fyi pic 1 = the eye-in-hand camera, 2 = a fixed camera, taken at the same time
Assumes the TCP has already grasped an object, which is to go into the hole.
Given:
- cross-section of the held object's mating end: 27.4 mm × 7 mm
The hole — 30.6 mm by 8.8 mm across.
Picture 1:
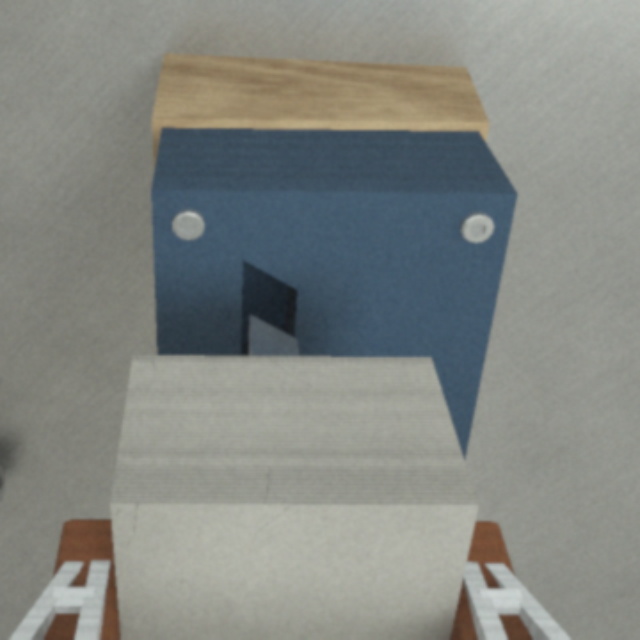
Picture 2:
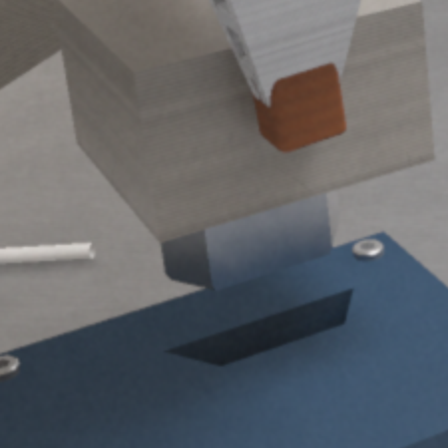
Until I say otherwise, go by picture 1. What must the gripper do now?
It's lined up and straight, so push it straight in.
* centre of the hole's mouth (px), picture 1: x=267, y=339
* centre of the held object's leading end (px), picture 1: x=270, y=384
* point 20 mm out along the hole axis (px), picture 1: x=273, y=424
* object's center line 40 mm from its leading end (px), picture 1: x=286, y=622
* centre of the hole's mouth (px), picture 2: x=272, y=331
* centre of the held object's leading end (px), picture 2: x=264, y=262
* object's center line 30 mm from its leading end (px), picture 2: x=240, y=71
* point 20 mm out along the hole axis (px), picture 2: x=257, y=210
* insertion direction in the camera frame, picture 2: [0.06, 0.94, 0.34]
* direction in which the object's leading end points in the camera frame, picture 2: [0.06, 0.94, 0.34]
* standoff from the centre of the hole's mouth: 11.4 mm
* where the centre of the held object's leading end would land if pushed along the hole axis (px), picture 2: x=273, y=331
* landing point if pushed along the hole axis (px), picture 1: x=267, y=338
